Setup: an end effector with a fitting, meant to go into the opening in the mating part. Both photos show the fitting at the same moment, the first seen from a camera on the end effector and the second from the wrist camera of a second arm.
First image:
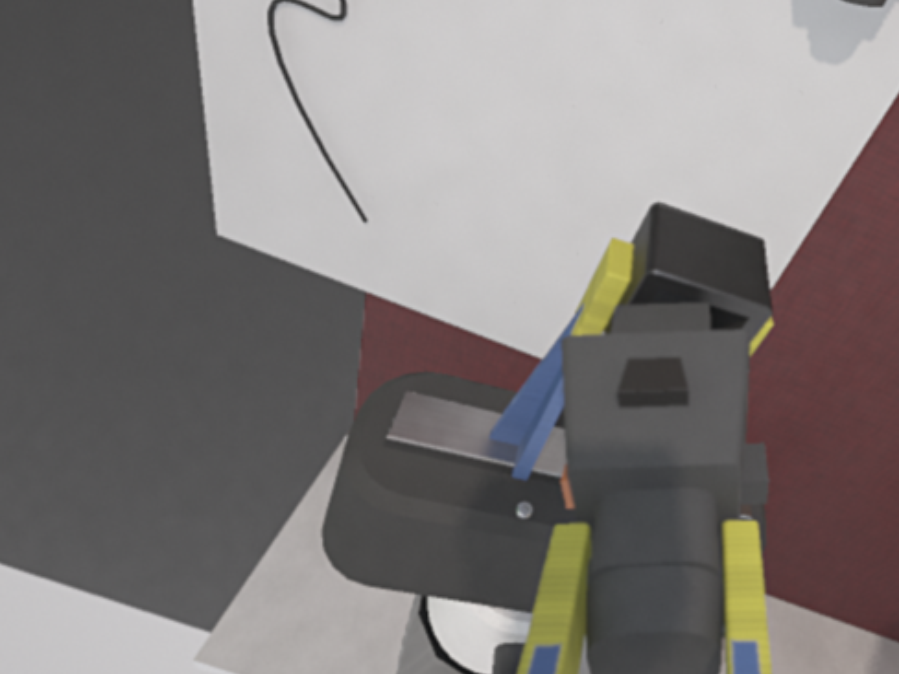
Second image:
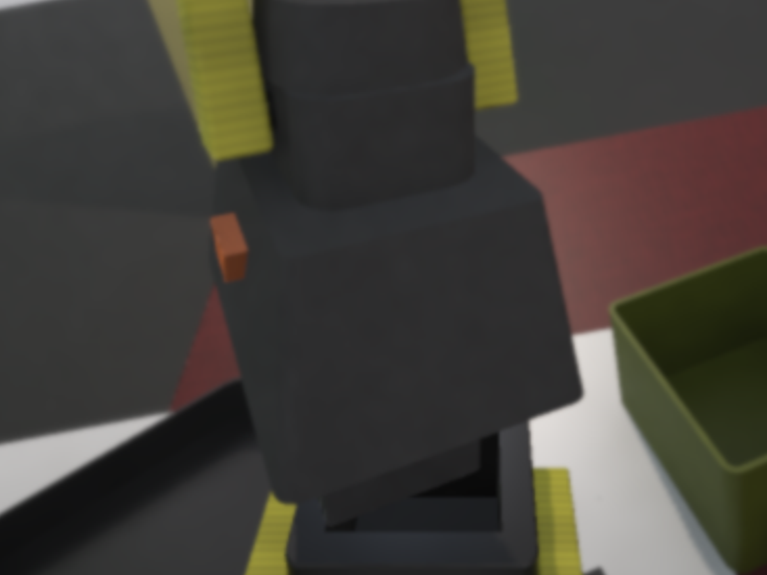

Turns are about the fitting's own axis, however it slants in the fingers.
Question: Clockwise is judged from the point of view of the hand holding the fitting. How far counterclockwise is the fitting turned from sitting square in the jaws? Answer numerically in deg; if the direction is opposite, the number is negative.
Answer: 0
